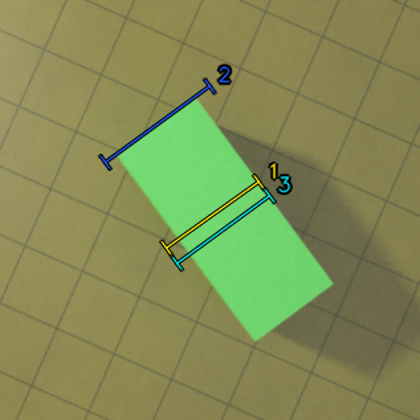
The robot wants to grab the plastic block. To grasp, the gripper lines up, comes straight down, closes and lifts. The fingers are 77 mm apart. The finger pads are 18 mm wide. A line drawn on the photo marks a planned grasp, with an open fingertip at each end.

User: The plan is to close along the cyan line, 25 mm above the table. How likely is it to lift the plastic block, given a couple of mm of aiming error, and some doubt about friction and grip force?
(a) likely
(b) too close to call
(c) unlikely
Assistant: a
